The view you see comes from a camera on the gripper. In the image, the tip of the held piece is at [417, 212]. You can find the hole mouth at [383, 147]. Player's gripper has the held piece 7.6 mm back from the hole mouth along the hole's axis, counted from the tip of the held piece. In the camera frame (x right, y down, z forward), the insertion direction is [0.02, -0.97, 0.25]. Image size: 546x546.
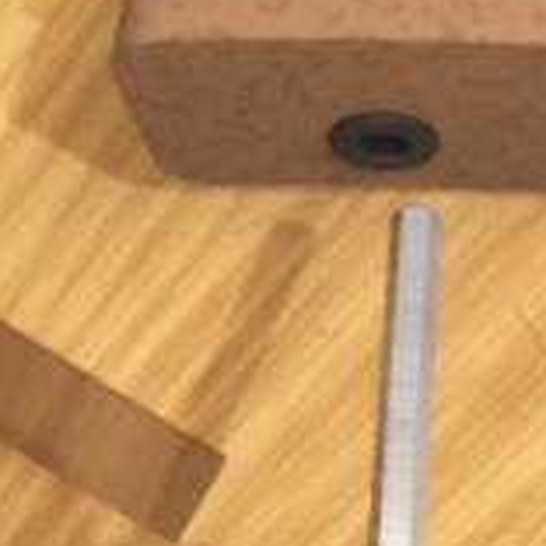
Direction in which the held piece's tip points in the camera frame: [0.05, -0.97, 0.25]
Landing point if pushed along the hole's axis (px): [420, 153]
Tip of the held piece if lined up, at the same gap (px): [380, 207]
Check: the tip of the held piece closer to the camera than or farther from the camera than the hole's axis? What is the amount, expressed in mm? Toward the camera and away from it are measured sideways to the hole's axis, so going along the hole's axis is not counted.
1.0 mm farther
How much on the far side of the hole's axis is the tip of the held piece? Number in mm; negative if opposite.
1.0
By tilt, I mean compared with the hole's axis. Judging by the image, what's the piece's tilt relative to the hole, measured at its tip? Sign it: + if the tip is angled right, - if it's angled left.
1.7°
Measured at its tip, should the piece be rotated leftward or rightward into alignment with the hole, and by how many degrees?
Leftward, 1.7°
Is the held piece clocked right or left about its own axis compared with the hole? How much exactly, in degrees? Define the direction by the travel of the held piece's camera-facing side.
Hard to tell from this view: probably between 23.0° left and 9.0° right. A closer look or another angle would help.
